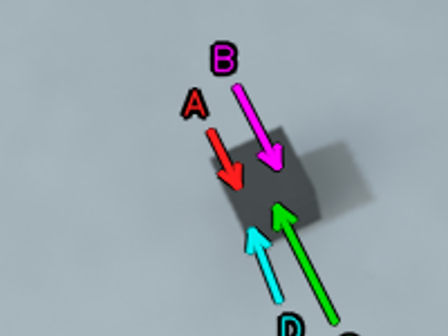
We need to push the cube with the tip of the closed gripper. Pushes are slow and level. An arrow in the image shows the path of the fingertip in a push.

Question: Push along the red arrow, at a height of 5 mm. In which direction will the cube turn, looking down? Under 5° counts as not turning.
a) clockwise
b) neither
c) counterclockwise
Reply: c
